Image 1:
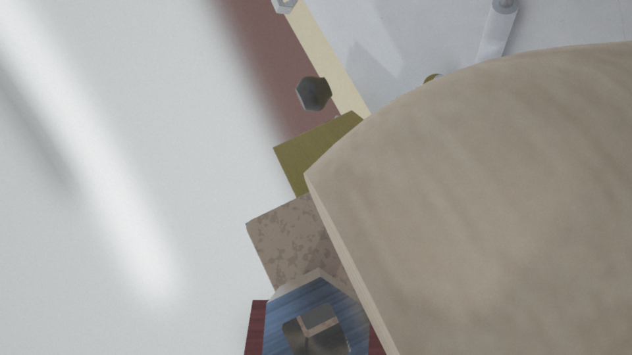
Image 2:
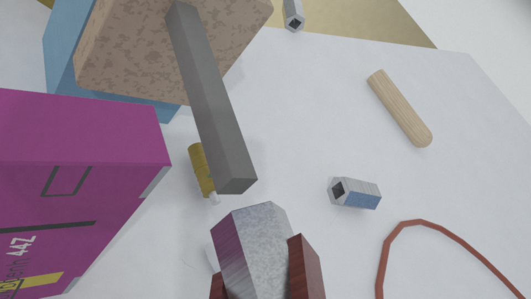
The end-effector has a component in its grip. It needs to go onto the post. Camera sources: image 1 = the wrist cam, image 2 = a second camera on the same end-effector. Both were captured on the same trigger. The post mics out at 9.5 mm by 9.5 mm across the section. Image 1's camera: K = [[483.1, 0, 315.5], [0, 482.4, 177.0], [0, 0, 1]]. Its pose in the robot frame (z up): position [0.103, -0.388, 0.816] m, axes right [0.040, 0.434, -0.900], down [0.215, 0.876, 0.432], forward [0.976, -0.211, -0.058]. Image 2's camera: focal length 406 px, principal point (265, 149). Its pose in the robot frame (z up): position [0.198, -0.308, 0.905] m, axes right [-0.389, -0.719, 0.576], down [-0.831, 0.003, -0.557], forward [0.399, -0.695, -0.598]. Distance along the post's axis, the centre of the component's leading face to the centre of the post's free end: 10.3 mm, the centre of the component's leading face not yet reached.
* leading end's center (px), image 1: (315, 311)
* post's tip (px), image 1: (315, 306)
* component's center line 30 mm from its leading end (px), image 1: (316, 333)
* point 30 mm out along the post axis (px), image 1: (315, 325)
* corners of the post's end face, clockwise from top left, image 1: (291, 298), (323, 283), (338, 315), (307, 330)
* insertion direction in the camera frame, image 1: [0.00, 0.13, 0.99]
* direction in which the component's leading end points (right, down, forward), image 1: [-0.01, 0.13, 0.99]
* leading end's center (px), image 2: (247, 218)
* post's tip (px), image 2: (237, 186)
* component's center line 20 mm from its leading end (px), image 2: (271, 289)
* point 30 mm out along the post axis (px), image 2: (270, 288)
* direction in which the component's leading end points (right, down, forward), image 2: [-0.32, -0.83, 0.46]
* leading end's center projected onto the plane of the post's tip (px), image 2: (237, 186)
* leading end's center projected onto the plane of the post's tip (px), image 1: (315, 306)

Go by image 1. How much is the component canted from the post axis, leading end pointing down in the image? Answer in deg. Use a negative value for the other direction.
0

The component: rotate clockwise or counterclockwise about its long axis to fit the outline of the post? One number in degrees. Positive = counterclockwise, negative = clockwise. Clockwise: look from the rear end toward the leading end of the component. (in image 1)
0
